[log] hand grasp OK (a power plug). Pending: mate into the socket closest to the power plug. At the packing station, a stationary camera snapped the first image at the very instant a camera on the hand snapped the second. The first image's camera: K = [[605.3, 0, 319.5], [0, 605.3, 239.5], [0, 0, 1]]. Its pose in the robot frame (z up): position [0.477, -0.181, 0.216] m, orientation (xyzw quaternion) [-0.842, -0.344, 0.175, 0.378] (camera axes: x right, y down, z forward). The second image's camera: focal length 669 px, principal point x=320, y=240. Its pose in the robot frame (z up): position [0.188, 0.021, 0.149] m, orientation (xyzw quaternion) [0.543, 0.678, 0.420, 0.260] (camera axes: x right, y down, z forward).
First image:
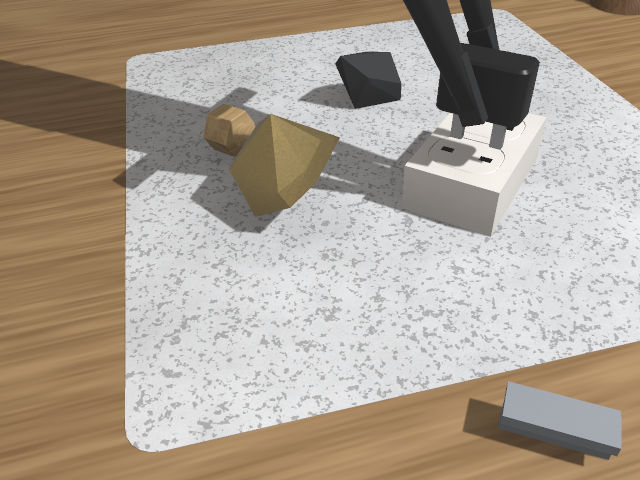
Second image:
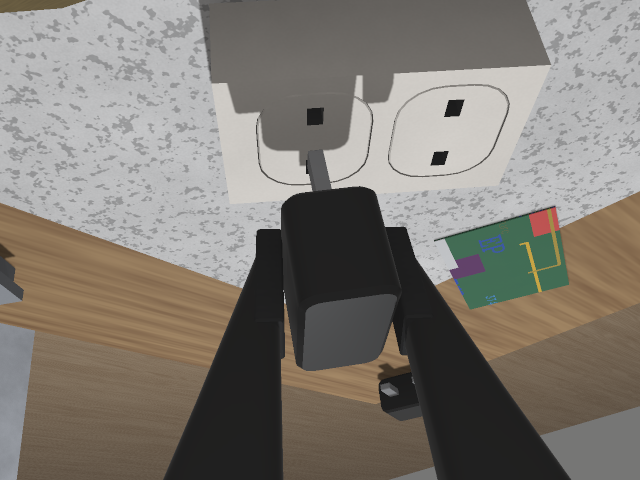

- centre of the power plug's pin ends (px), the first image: x=475, y=142
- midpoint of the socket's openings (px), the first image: x=466, y=154
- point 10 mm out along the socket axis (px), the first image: x=468, y=138
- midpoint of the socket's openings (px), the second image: x=314, y=142
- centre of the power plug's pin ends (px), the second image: x=313, y=181
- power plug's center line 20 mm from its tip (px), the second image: x=325, y=241
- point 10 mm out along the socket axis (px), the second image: x=317, y=171
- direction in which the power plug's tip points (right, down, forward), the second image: [-0.17, -0.84, 0.51]
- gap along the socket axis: 9.9 mm
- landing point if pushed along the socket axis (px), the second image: x=309, y=153
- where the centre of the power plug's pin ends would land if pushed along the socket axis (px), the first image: x=473, y=157
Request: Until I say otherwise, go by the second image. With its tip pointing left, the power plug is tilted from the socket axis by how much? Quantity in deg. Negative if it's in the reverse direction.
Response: 4
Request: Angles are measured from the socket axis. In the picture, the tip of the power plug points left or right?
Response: left
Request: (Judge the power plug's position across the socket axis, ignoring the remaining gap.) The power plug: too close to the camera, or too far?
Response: Too far
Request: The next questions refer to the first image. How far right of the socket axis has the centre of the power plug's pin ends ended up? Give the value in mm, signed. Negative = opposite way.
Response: 4.1
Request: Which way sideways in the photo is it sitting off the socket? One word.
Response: right
